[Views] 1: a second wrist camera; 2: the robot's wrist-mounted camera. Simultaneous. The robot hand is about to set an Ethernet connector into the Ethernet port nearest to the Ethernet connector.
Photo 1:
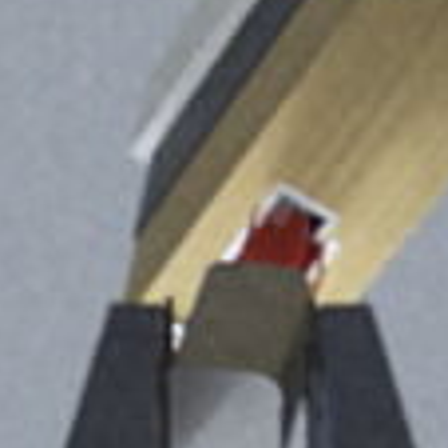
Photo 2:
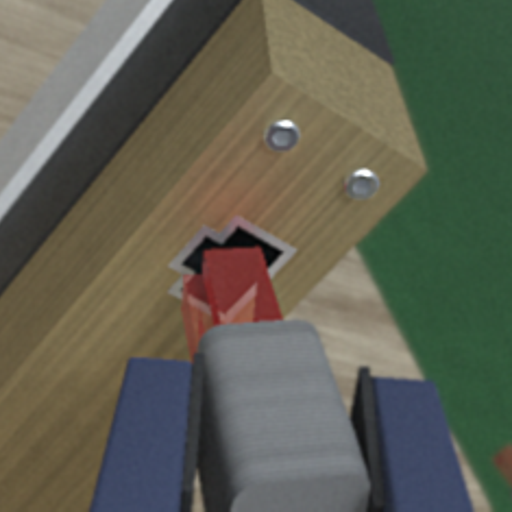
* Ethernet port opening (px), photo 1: (279,240)
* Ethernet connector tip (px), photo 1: (282,246)
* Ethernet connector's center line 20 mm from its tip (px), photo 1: (250,347)
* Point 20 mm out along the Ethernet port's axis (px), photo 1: (272,332)
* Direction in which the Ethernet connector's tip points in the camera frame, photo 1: [0.24, -0.62, 0.74]
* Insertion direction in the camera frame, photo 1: [0.11, -0.59, 0.80]
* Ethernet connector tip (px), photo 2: (228,288)
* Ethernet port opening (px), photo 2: (231,270)
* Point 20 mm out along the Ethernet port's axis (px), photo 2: (237,406)
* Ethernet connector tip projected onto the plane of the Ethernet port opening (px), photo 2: (227,274)
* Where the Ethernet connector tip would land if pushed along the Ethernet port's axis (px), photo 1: (282,236)

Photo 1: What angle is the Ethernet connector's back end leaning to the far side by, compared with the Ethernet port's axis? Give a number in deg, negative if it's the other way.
3.9

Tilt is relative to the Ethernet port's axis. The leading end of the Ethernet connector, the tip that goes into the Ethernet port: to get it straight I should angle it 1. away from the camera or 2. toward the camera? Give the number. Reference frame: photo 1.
1

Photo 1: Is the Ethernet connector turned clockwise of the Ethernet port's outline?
No.

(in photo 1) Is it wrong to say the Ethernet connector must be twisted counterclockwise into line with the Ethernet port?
Yes

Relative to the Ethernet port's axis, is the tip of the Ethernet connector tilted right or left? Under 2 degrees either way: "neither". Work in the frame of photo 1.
Right

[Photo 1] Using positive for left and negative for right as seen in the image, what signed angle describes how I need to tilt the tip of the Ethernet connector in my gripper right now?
7.9°

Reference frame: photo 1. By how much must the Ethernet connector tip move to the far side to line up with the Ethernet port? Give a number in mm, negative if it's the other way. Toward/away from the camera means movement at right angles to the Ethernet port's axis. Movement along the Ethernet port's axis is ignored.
0.6

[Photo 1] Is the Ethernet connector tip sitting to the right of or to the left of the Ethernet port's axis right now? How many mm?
0.4 mm right

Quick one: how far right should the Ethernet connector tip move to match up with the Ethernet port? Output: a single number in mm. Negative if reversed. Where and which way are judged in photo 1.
-0.4

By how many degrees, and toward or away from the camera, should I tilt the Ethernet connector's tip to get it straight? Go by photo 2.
2.7 degrees, toward the camera.

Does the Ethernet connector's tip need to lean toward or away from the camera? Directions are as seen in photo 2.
It needs to lean toward the camera.

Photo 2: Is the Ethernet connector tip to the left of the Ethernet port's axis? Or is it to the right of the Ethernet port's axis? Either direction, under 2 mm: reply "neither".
neither
